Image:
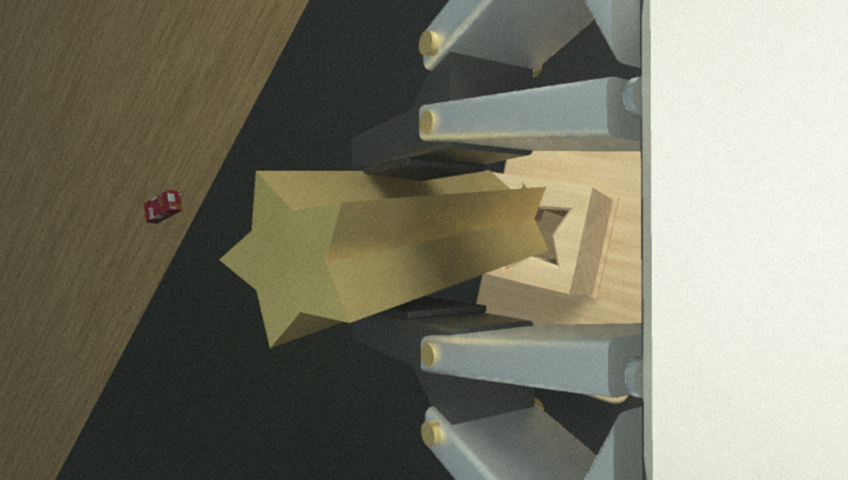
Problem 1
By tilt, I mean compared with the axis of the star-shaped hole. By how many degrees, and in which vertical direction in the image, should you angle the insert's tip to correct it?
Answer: 10° down

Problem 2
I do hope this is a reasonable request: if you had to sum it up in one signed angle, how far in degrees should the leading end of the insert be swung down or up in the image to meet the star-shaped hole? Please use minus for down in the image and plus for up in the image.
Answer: -10°

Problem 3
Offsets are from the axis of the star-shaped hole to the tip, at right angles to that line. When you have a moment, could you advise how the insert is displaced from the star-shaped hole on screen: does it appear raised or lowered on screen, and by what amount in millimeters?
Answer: Raised, 2.3 mm

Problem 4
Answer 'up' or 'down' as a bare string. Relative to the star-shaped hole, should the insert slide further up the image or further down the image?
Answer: down

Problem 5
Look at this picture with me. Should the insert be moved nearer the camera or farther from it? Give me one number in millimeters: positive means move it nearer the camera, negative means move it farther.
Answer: -3.9 mm

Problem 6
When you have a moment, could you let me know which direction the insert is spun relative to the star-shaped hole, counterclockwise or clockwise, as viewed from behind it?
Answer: Counterclockwise
